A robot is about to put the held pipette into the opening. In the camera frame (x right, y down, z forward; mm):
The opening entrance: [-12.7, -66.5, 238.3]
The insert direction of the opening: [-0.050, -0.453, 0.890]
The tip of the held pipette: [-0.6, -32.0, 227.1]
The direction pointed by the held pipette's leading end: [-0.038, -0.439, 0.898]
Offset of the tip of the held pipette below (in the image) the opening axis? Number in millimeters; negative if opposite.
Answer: 25.6
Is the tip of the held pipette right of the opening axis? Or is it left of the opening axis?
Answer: right
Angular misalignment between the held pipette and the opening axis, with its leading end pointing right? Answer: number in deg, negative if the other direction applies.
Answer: 1
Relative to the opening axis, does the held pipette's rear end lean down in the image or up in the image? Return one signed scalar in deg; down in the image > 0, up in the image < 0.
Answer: -1
